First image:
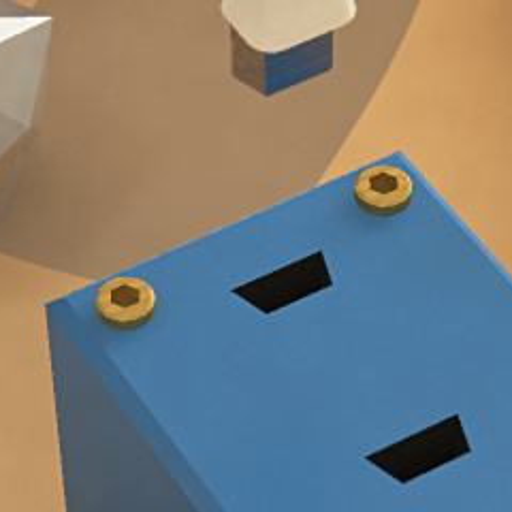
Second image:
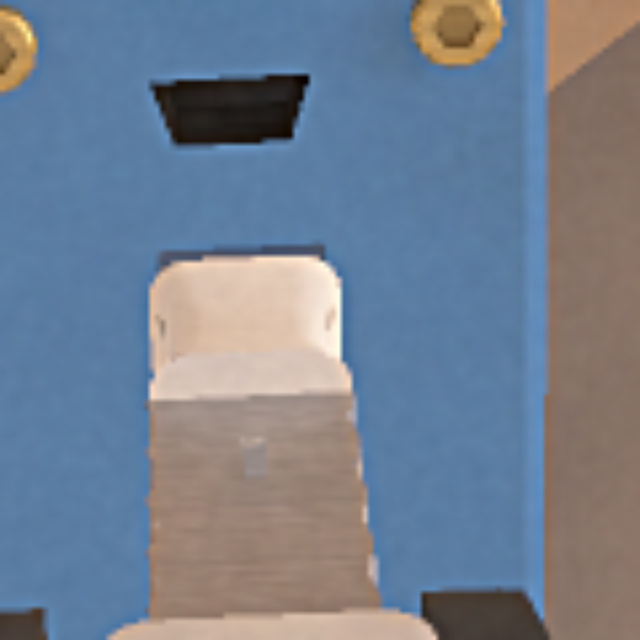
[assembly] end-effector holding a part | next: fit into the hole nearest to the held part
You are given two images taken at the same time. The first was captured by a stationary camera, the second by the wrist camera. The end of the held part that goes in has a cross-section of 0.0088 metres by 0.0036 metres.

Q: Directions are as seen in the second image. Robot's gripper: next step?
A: It's lined up and straight, so guide it straight in.
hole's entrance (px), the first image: (287, 284)
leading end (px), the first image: (287, 71)
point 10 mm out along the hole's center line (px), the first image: (288, 207)
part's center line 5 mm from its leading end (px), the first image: (288, 25)
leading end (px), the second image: (242, 276)
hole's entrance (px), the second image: (231, 111)
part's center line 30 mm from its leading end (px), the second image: (259, 539)
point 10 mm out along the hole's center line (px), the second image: (235, 172)
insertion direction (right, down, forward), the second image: [0.05, -0.46, 0.89]
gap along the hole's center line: 25.7 mm
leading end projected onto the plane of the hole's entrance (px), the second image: (231, 107)
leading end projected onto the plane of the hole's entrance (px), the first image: (286, 283)
